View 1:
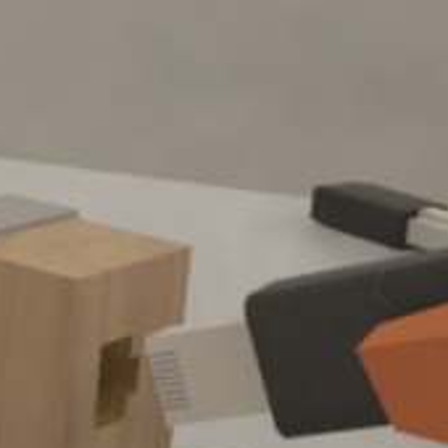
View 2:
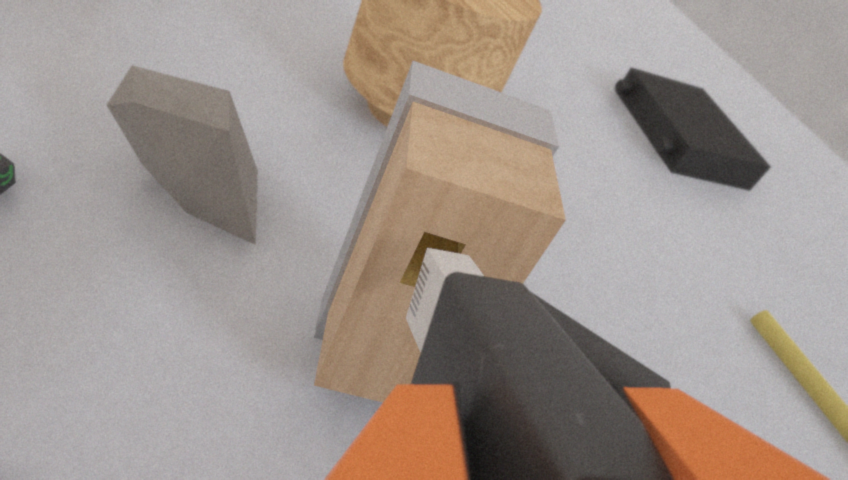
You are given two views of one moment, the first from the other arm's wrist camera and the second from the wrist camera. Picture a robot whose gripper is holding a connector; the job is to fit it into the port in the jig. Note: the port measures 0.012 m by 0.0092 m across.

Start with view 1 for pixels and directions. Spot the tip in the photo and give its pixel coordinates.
(165, 376)

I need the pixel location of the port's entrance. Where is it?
(113, 382)

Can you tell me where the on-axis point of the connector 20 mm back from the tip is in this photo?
(315, 352)

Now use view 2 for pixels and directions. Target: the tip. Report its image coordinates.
(436, 286)

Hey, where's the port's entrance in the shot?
(431, 264)

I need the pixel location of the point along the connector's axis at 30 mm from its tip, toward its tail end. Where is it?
(507, 411)

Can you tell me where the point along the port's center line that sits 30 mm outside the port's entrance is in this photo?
(425, 426)

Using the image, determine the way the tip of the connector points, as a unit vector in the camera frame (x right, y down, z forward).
[-0.23, -0.38, 0.89]

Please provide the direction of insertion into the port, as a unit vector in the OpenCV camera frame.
[0.04, -0.65, 0.76]

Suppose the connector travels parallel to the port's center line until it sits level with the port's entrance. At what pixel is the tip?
(437, 250)

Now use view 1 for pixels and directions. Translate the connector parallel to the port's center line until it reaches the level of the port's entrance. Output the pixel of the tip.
(114, 361)

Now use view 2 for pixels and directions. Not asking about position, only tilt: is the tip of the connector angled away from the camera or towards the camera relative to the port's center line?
Away

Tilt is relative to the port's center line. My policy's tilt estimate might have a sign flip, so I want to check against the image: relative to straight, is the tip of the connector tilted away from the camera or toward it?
The tip is tilted away from the camera.

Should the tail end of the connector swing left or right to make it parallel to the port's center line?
Left

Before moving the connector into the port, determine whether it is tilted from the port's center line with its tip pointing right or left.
Left

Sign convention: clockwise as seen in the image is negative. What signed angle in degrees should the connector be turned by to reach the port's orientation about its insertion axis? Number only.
-1.9

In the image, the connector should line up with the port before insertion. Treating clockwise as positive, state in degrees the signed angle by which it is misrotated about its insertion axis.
-1.9°

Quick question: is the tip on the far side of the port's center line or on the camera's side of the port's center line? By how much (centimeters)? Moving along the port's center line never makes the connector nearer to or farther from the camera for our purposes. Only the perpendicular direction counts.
Camera's side, 0.29 cm

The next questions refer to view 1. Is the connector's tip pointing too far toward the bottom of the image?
Yes

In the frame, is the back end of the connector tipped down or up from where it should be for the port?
up
